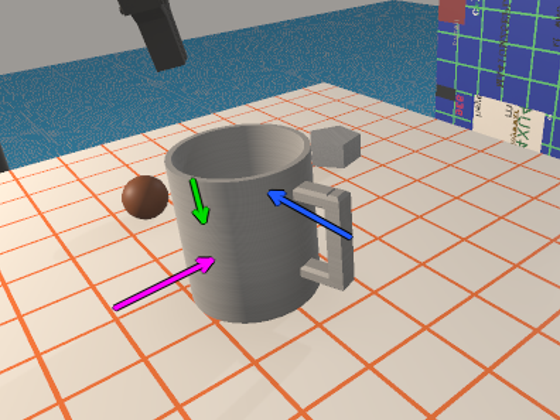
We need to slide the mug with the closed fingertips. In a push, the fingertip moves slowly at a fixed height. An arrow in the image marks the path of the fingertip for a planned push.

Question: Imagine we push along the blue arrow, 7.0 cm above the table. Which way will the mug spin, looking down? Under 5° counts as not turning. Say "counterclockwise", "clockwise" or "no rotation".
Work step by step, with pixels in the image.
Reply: The push goes from [349, 237] to [270, 193].
In the image, it goes mostly left.
The center of mass is at [258, 230]. Projected to the push's height, it's at [251, 181].
The push's line passes through the center of mass.
Pushing left, through the center of mass, slides it with almost no turn.
Answer: no rotation
